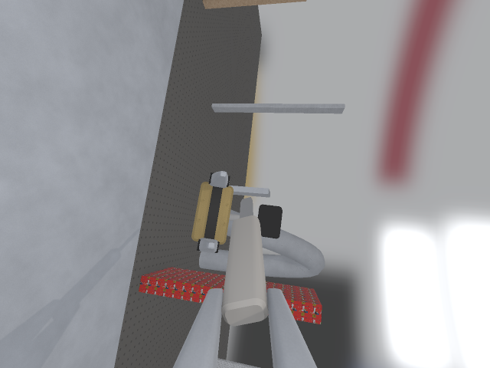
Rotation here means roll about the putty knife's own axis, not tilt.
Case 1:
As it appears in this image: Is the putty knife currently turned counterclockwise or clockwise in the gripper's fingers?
Counterclockwise
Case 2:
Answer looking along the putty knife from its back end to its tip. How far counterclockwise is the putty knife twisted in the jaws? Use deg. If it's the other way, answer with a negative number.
15.8
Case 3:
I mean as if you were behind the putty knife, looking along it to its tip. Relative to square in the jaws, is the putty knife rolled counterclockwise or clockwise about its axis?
Counterclockwise
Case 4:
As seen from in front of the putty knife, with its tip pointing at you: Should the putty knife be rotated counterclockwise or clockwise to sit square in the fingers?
Counterclockwise
